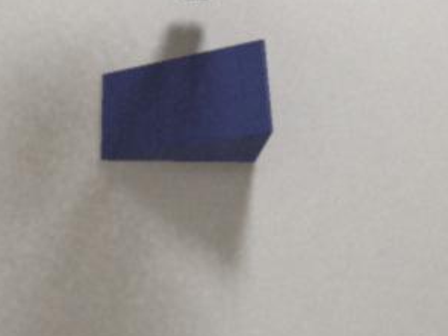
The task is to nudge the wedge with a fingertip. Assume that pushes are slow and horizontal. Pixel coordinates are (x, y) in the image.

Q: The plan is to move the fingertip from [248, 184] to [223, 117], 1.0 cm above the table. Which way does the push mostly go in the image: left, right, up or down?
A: up

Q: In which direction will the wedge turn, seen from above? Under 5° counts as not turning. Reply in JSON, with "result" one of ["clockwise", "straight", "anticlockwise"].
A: {"result": "anticlockwise"}
